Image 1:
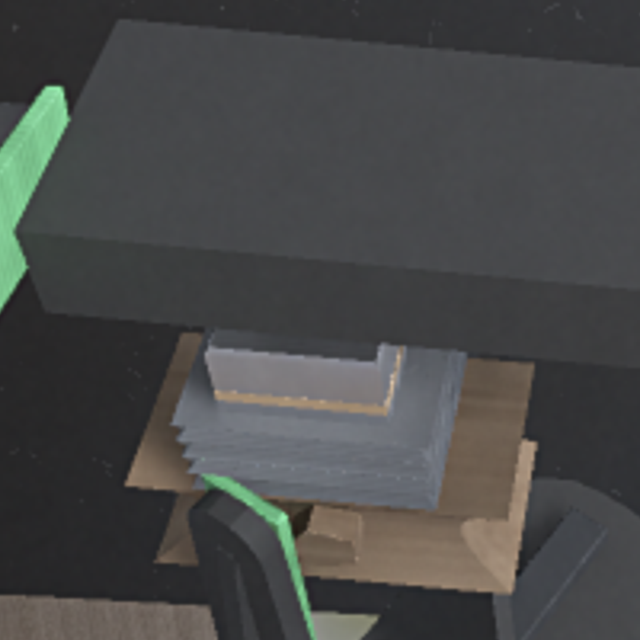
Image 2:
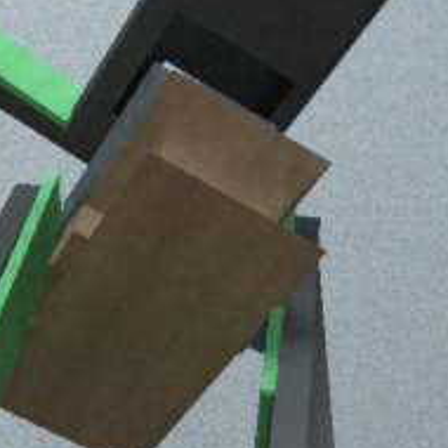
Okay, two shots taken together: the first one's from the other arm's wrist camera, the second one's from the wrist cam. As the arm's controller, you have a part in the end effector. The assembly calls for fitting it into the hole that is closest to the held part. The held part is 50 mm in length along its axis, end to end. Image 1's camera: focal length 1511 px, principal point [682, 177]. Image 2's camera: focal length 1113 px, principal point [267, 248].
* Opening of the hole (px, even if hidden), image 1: [312, 231]
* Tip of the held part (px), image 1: [312, 289]
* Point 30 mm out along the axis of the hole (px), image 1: [338, 379]
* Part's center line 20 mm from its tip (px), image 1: [330, 383]
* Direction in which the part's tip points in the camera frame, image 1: [0.06, -0.68, -0.73]
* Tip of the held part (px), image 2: [189, 136]
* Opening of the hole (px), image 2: [202, 97]
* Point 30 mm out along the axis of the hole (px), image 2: [177, 193]
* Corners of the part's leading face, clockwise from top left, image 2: [167, 62], [271, 123], [210, 204], [110, 148]
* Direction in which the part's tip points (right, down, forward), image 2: [0.08, -0.60, 0.79]
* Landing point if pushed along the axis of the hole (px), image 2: [198, 103]
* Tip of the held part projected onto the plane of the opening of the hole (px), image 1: [301, 230]
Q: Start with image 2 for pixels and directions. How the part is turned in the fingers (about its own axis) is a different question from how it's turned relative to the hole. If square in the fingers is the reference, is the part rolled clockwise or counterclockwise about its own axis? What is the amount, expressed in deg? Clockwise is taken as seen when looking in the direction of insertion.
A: 28 degrees clockwise
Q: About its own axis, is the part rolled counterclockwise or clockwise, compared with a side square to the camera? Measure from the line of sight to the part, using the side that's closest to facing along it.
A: Clockwise
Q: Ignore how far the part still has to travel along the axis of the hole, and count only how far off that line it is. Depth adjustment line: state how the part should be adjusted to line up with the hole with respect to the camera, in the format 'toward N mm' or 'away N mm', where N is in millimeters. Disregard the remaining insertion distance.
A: toward 1.3 mm
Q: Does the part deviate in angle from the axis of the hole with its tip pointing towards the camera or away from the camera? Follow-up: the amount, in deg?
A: 0 degrees
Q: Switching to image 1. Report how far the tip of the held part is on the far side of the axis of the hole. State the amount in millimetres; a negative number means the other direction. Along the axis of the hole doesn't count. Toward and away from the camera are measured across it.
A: +0.5
